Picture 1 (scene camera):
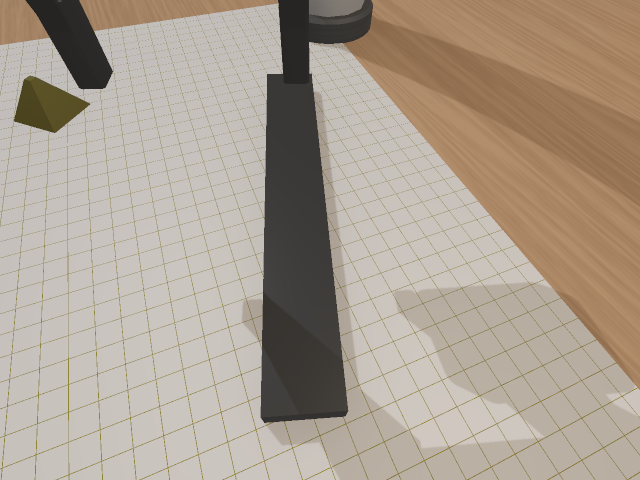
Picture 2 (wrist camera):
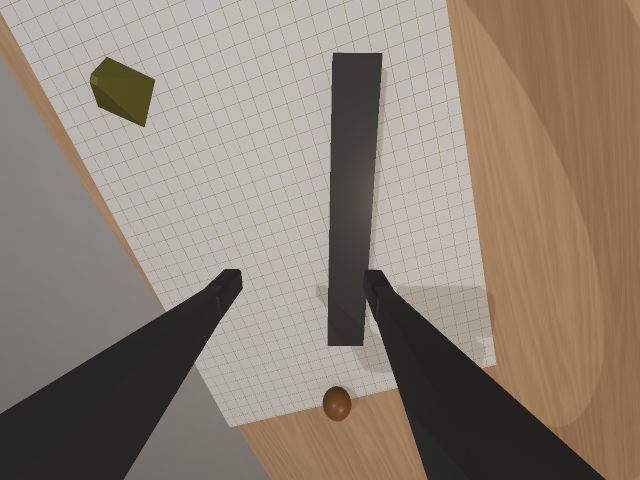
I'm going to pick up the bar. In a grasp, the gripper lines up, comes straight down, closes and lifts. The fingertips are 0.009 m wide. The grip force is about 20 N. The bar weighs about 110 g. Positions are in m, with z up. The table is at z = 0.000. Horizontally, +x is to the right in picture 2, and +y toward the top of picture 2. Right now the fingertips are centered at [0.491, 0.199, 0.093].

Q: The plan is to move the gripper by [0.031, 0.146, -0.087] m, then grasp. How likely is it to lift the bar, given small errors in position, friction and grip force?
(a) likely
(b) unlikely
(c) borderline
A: b

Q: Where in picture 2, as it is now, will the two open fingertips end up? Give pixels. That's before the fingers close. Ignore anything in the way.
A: [306, 44] and [396, 44]
